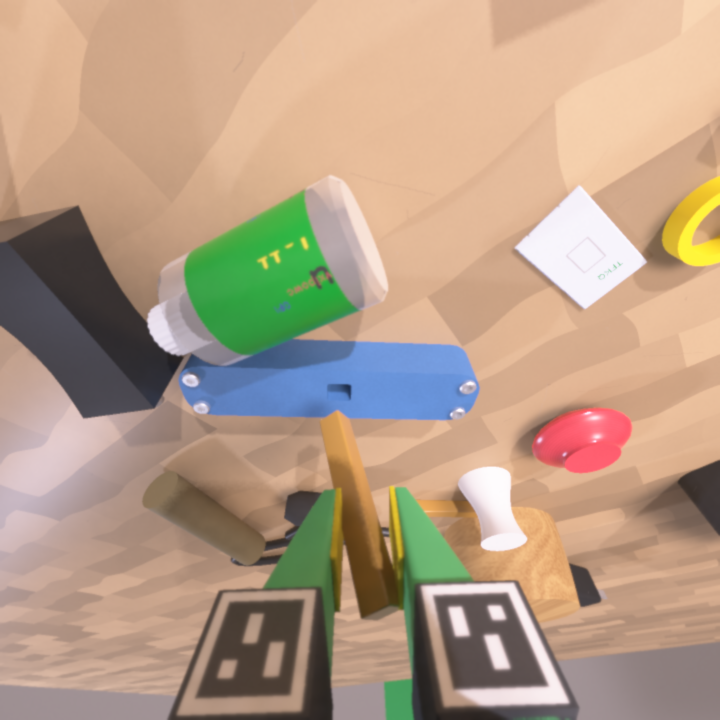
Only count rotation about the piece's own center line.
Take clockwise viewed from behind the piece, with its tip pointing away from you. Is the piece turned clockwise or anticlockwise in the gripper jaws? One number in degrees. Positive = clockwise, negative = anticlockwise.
-31

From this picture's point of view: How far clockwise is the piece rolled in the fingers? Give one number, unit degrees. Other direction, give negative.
-31

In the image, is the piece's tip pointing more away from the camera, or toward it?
away
